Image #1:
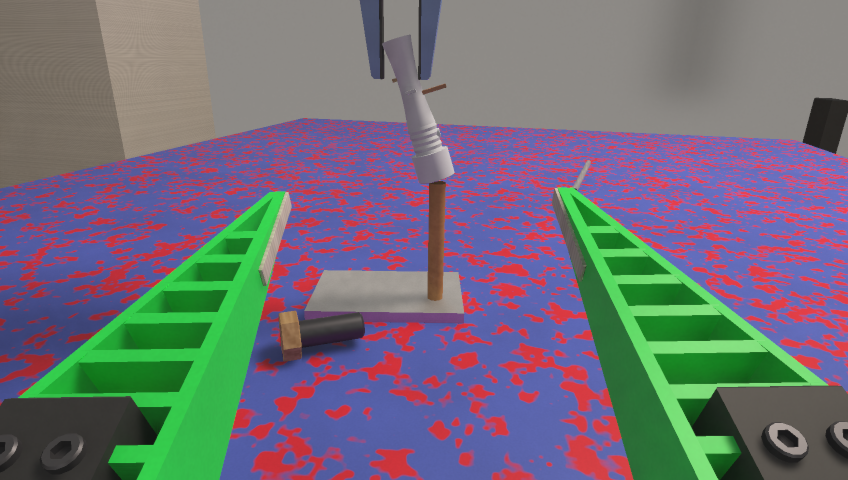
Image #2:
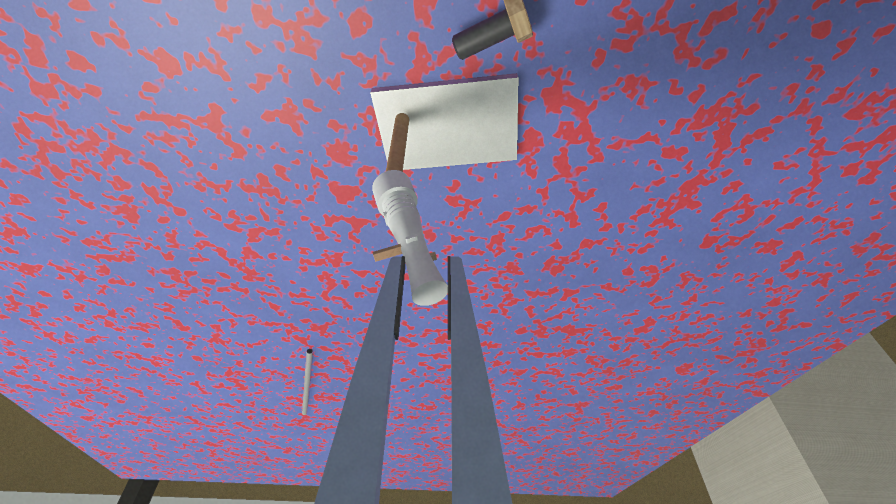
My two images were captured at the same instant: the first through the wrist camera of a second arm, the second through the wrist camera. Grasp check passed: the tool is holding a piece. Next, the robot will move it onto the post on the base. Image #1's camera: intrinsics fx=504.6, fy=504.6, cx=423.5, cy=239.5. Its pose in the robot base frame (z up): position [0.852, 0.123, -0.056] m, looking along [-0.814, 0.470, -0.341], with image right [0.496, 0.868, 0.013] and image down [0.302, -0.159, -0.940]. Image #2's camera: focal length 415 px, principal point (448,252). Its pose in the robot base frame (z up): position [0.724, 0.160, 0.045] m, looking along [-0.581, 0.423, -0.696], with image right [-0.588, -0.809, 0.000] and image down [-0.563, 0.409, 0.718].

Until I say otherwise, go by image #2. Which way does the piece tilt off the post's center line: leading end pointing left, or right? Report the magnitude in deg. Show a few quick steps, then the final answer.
Leading end at (391,186)
50 mm back along its center line: (418,261)
If it were straight, that would be at (379,265)
The difference has a component of 38.5 px right
At about 2.61 px/mm, that's 38.5 / 2.61 = 14.8 mm
Its rear end leans asin(14.8 / 50) = 17° that way, so its leading end points left
Answer: 17° left
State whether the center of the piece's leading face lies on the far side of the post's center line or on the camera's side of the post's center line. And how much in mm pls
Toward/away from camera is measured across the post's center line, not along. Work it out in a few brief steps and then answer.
Image #2: leading end at (391,186), post at (392,185)
Image #1: leading end at (436,177), post at (437,182)
Let g be the gap along the axis, d the offset away from image #2's camera, and s the offset to the right in image #2
s ≈ -0.2 mm
In image #2 it looks 0.2 mm out along the axis: 0.61 g + 0.79 d = 0.2
In image #1 it looks 2.3 mm out along the axis: 0.97 g + 0.22 d + 0.07 s = 2.3
Solving: g = 2.8 mm, d = -1.9 mm
Answer: 1.9 mm to the camera's side
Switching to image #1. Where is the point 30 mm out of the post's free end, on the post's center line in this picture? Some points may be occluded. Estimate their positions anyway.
(438,121)
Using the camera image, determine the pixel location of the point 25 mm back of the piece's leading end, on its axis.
(422,128)
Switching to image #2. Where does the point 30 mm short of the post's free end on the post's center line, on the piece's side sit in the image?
(385,228)
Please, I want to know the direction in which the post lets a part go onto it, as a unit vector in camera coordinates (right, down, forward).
[0.00, -0.72, 0.70]
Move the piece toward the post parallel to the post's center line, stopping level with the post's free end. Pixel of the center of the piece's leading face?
(392,182)
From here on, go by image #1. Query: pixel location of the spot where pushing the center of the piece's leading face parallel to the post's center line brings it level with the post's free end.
(436,183)
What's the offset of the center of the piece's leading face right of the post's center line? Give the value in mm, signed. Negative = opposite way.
-0.4
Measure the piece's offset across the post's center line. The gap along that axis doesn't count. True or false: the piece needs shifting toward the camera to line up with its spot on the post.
False
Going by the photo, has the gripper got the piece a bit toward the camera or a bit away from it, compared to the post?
A bit toward the camera, 1.8 mm.
